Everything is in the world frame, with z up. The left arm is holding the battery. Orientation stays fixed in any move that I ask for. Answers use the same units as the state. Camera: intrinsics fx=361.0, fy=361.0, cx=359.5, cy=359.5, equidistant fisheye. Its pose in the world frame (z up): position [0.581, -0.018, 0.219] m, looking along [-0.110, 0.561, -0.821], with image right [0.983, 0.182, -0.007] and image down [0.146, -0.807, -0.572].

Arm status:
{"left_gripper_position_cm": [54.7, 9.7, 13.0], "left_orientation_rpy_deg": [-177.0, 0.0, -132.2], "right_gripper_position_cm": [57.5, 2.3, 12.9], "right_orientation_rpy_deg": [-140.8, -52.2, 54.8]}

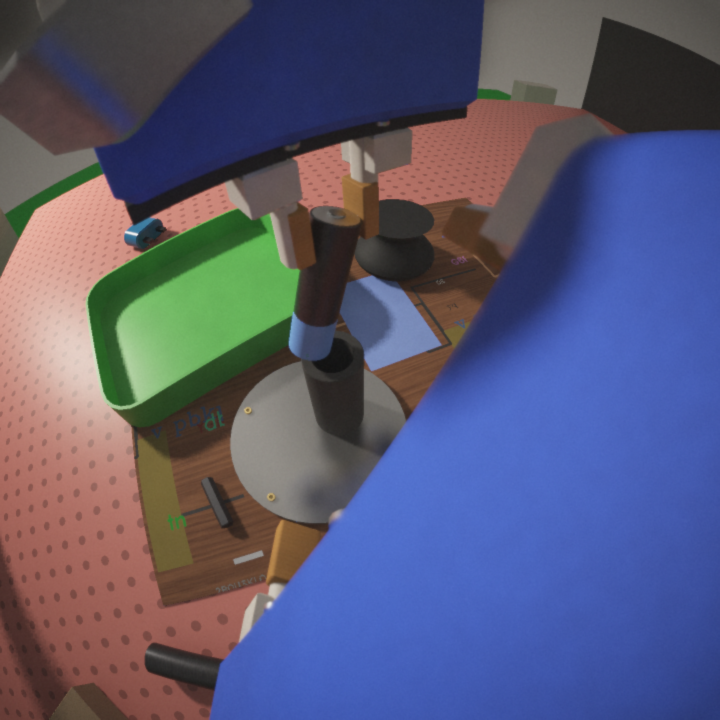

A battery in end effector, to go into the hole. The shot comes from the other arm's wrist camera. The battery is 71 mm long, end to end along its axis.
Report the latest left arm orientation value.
[-177.0, 0.0, -132.2]
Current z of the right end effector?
12.9
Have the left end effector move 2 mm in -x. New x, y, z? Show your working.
Now at [54.7, 9.7, 13.0]
Move by [-0.2, 0.0, 0.0]
x: 54.7 - 0.2 = 54.5
y: 9.7 + 0.0 = 9.7
z: 13.0 + 0.0 = 13.0
So: [54.5, 9.7, 13.0]
